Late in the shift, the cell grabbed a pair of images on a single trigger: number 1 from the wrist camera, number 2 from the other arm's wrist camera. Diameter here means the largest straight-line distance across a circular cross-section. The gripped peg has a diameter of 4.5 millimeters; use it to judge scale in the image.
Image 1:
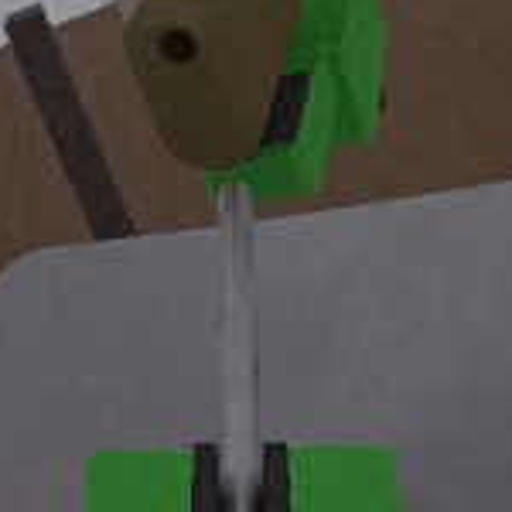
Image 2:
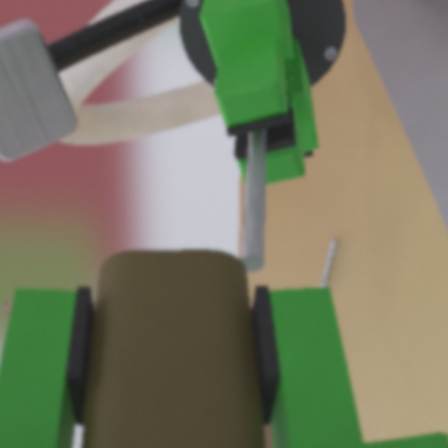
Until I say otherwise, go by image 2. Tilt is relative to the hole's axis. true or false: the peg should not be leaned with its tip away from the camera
false
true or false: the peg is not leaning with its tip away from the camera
true
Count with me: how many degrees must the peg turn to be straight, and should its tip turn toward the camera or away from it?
9 degrees, away from the camera.
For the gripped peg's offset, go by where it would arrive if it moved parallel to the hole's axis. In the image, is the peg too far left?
No
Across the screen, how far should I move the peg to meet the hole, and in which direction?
22.0 mm to the left
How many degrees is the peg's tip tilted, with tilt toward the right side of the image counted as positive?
-7°
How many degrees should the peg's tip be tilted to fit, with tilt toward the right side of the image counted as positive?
7°
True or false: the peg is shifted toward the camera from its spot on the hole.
False
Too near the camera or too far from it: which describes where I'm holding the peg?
Too far from it.
